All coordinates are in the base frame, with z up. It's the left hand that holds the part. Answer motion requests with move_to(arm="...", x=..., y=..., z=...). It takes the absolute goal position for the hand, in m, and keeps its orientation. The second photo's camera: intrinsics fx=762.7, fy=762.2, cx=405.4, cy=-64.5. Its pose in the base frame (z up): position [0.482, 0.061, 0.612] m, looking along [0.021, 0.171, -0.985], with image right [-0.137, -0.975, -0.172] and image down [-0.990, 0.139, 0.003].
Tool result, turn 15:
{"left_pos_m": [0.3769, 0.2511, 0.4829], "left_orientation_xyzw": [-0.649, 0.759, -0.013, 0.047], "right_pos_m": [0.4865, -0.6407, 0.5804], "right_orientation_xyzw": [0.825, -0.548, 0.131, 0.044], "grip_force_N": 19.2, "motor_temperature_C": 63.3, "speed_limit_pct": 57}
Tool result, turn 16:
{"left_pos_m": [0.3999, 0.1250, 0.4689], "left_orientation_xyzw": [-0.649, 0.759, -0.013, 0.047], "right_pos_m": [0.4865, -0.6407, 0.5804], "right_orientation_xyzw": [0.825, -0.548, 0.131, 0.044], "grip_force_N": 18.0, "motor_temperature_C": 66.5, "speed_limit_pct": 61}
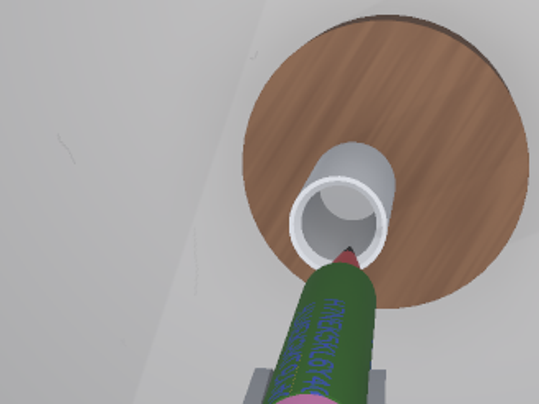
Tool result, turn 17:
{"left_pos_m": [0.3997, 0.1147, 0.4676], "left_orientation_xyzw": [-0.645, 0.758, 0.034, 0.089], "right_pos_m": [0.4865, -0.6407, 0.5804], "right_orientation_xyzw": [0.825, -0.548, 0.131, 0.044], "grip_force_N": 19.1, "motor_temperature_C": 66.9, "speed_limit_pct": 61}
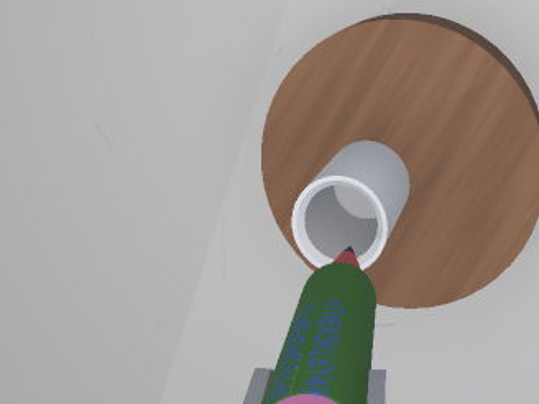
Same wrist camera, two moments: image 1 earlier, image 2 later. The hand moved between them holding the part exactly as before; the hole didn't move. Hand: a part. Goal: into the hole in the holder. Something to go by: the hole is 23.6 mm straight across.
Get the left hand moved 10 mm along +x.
move_to(arm="left", x=0.4097, y=0.1147, z=0.4676)
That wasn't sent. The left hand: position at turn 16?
[0.3999, 0.1250, 0.4689]
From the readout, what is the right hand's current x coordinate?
0.4865
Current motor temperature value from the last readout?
66.9 C
